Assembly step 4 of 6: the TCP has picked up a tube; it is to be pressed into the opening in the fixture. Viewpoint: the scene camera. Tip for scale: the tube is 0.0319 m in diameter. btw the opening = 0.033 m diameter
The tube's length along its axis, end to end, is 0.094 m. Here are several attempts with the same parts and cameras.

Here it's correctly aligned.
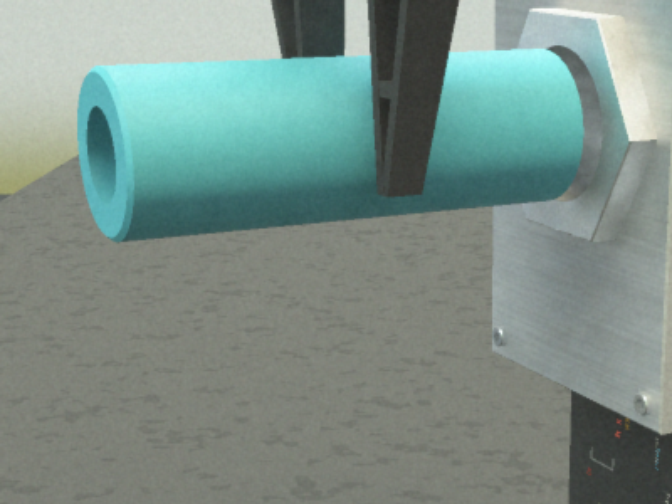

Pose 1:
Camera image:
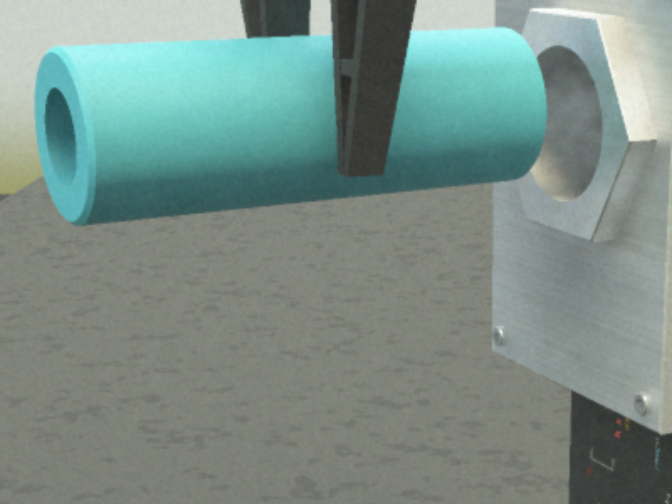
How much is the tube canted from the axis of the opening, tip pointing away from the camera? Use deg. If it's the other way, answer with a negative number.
+2

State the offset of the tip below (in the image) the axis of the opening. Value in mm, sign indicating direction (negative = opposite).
-4.8

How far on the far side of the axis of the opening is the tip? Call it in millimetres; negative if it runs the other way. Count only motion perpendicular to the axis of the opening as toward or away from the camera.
+3.4

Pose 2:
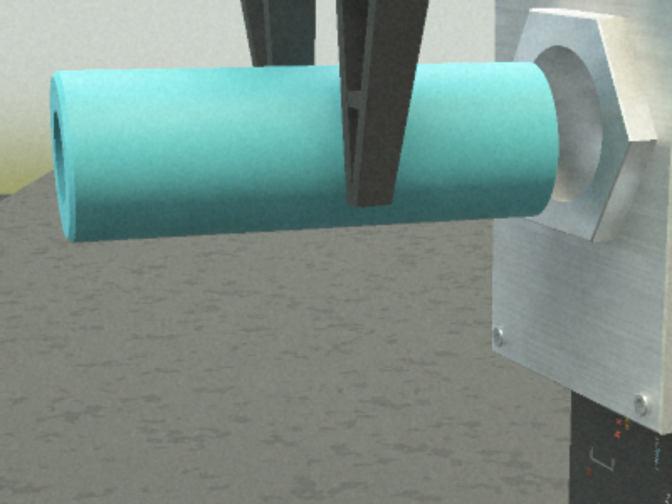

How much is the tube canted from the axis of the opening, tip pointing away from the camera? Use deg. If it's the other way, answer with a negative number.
-10

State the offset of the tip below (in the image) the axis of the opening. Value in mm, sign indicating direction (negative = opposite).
+2.8

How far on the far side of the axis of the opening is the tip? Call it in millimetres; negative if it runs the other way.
-4.0

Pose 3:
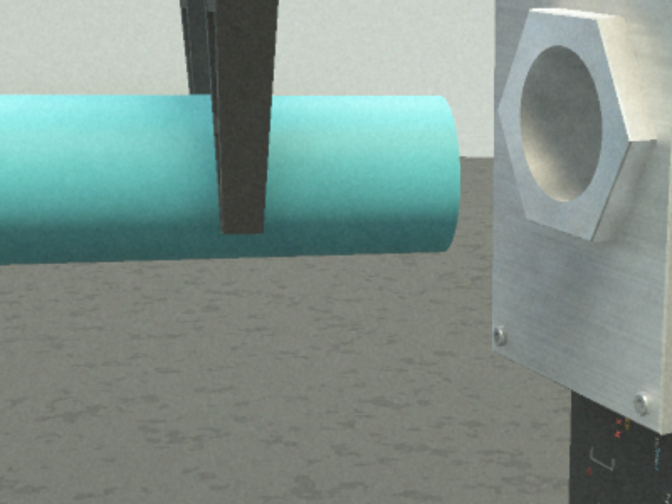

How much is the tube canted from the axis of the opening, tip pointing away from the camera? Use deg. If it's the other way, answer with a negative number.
-13

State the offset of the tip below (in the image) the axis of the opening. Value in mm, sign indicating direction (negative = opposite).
+8.5

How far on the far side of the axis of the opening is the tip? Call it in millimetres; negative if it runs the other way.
+0.8

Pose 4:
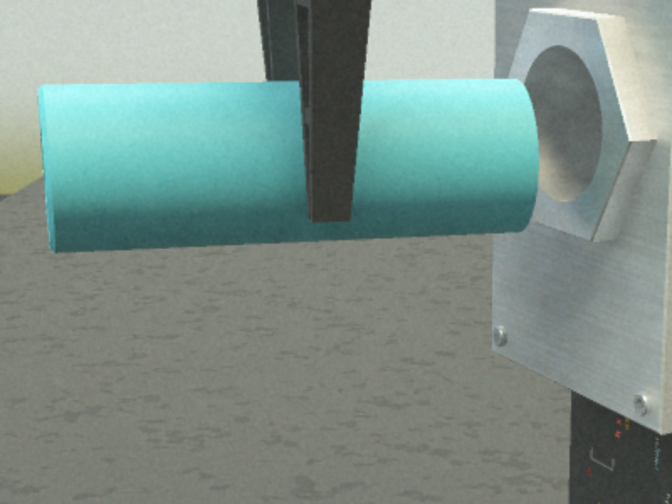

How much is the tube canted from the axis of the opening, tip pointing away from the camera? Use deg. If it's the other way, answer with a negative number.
-13

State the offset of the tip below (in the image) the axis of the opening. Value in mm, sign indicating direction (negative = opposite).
+5.9

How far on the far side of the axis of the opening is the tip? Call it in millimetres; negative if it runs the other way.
-1.7

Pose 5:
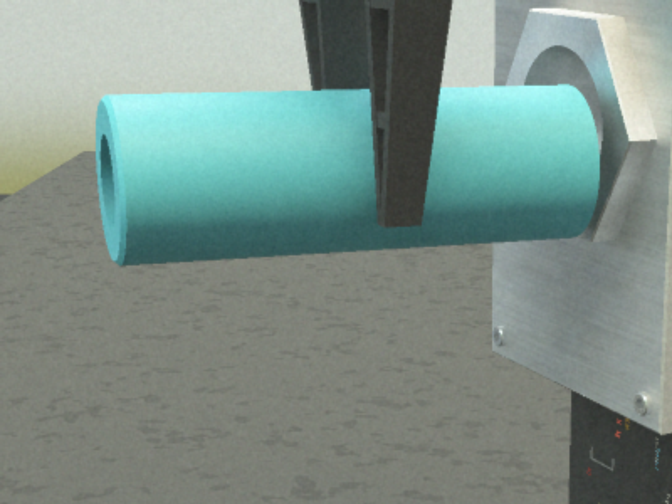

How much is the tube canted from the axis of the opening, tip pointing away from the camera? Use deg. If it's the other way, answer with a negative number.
-9

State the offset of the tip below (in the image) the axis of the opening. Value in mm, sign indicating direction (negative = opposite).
+8.0

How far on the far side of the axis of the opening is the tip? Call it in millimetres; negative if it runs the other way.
-6.4

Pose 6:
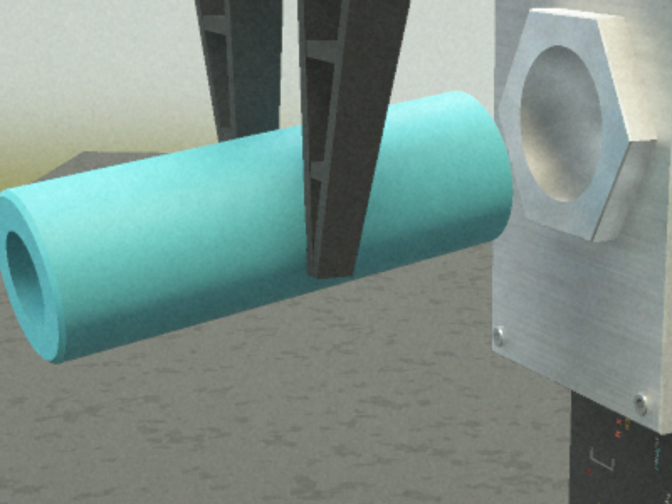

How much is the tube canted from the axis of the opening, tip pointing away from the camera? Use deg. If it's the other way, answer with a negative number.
+3

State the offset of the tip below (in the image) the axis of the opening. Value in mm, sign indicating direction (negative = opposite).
+7.6

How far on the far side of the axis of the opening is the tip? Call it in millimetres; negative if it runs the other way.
+1.4

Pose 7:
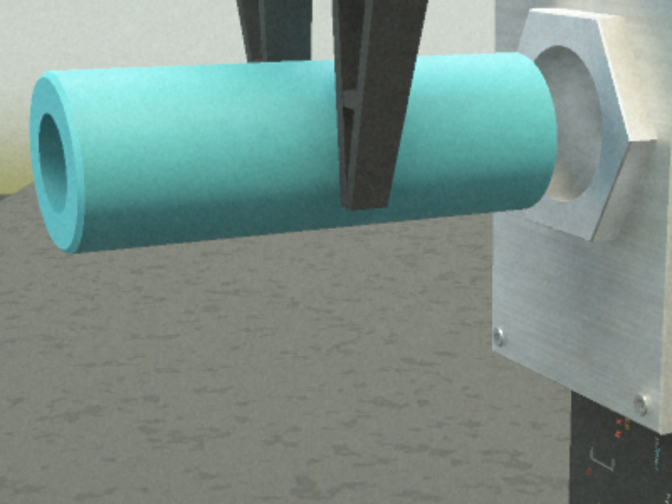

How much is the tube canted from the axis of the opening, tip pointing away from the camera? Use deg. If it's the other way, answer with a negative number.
0

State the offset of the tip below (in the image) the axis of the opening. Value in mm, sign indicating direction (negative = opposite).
+0.9

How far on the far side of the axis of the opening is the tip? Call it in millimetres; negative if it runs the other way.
-6.5
